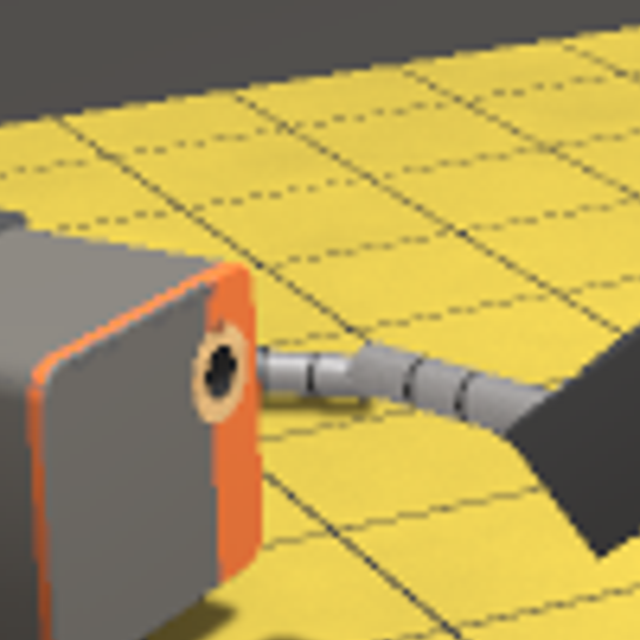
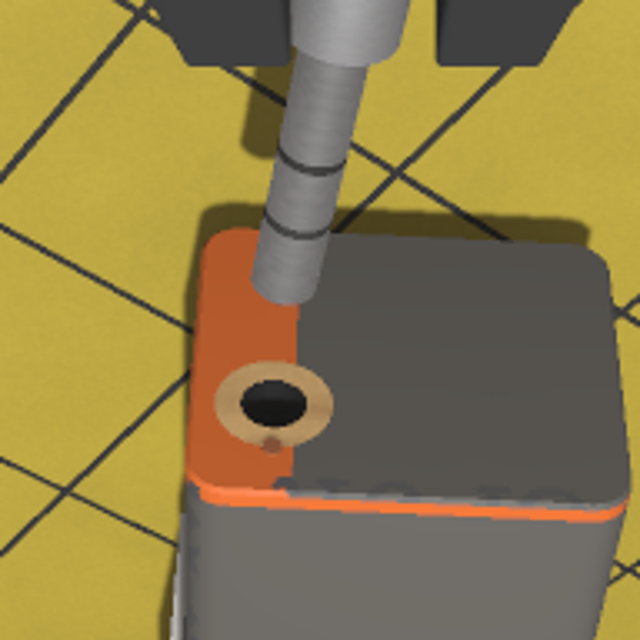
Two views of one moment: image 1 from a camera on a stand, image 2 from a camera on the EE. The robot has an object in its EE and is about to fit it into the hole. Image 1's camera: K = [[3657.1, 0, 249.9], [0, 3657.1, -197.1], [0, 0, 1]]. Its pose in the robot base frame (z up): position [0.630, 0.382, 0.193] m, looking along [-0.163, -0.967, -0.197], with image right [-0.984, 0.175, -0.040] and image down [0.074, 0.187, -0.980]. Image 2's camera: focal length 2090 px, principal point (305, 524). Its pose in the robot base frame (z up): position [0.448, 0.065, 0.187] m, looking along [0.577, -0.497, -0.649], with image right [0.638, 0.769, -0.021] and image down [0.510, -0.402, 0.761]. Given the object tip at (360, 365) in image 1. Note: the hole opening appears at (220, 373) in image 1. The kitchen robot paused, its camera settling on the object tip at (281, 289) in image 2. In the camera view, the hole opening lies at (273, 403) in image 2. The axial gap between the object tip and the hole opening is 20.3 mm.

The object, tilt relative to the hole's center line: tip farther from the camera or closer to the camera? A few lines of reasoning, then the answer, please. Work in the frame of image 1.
If it were straight, the object would be seen about 61° from end-on
It's seen about 55° from end-on
Its back end leans 61 - 55 = 6° closer to the camera, so its tip points farther from the camera
=> farther

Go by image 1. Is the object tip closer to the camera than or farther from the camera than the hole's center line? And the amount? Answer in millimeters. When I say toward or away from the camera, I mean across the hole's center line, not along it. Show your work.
Image 1: tip at (360, 365), hole at (220, 373)
Image 2: tip at (281, 289), hole at (273, 403)
Let g be the gap along the axis, d the offset away from image 1's camera, and s the offset downward in image 1
s ≈ -3.9 mm
In image 1 it looks 16.4 mm out along the axis: 0.86 g + 0.52 d = 16.4
In image 2 it looks 0.3 mm across the axis (right is positive): -0.92 d + 0.4 s = 0.3
Solving: g = 20.3 mm, d = -2.0 mm
=> closer, 2.0 mm
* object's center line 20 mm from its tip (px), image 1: (496, 403)
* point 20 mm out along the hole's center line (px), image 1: (360, 398)
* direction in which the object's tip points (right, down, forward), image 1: [-0.77, -0.13, 0.62]
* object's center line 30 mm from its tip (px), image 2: (340, 28)
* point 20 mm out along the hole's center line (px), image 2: (280, 261)
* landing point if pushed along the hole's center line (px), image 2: (275, 434)
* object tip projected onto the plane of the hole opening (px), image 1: (218, 340)

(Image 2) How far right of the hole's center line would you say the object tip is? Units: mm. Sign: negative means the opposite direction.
0.3
